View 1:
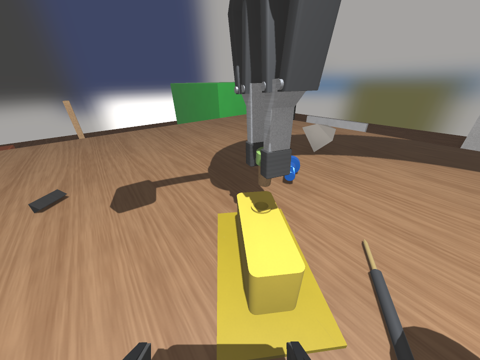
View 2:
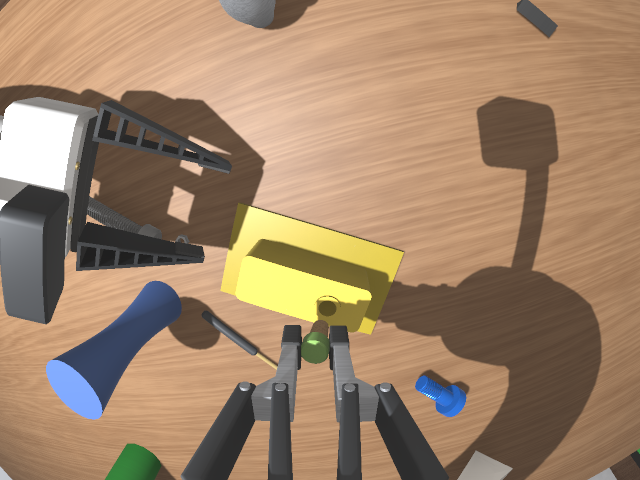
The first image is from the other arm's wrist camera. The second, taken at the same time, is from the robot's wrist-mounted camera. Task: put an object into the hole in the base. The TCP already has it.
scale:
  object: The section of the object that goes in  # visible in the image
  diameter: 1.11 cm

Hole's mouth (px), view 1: (261, 205)
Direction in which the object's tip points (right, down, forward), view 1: [0.00, 0.84, 0.54]
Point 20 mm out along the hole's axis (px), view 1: (262, 185)
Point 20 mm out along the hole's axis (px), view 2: (326, 323)
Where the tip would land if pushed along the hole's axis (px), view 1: (262, 207)
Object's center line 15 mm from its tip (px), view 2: (317, 340)
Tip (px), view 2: (320, 326)
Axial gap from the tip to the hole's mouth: 24.0 mm
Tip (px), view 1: (264, 183)
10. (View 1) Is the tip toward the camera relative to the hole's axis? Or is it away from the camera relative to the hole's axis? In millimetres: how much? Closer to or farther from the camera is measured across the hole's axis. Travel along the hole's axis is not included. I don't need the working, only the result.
Toward, 2.8 mm
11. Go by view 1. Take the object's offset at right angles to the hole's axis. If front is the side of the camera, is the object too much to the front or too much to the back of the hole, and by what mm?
Too much to the front, 2.8 mm.
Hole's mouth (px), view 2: (327, 308)
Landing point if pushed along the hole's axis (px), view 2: (322, 308)
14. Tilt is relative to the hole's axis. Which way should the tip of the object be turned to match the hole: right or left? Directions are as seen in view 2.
Left
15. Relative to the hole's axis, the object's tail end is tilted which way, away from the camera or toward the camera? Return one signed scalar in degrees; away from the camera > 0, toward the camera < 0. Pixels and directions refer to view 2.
-0.1
